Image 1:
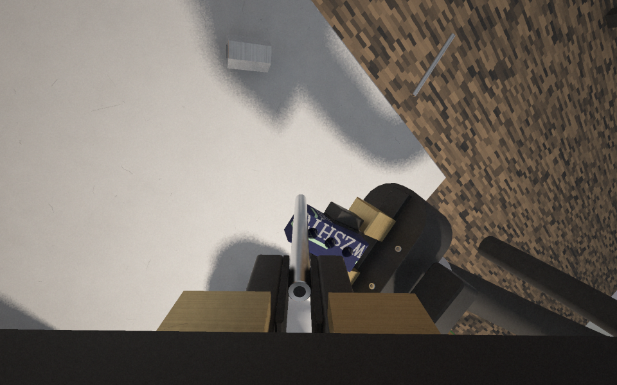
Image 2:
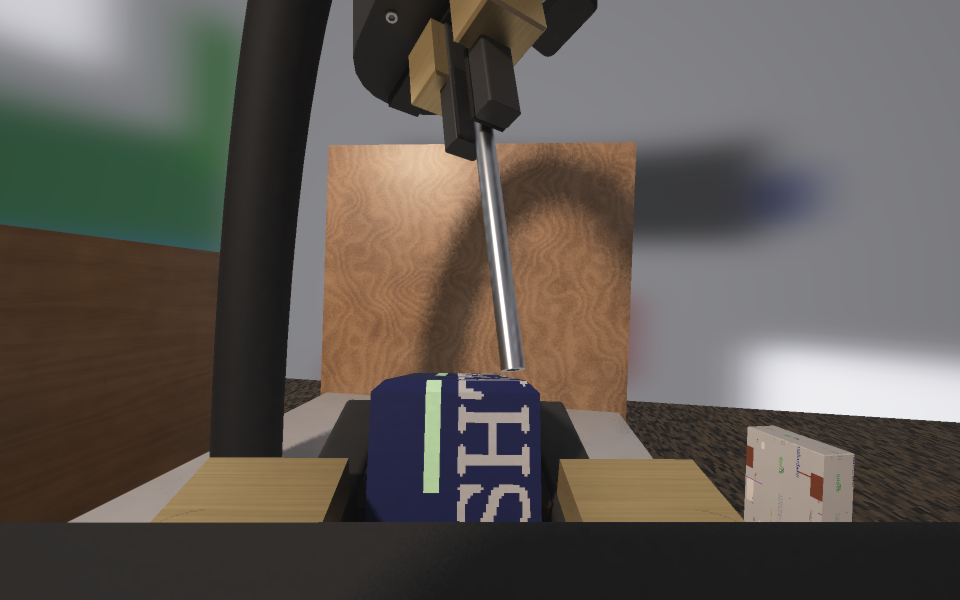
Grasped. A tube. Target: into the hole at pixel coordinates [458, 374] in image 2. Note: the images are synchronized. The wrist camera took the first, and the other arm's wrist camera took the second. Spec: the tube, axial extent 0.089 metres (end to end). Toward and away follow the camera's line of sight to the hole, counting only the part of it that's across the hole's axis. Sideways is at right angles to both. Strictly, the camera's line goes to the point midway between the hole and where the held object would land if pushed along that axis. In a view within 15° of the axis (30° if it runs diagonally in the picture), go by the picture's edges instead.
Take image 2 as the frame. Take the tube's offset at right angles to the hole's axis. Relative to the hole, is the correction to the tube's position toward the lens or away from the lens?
Toward the lens
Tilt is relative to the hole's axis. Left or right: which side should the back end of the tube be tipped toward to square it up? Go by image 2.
Right
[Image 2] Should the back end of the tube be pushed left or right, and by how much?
Right, 6.2°
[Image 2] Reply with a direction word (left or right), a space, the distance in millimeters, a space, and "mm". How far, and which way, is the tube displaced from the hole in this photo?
right 13 mm
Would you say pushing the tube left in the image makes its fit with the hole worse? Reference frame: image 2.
No
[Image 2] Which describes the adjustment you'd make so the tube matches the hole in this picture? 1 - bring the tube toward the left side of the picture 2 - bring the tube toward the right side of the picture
1
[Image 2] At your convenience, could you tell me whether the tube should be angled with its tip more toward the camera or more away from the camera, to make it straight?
Away
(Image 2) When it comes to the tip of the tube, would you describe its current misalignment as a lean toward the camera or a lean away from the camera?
Toward
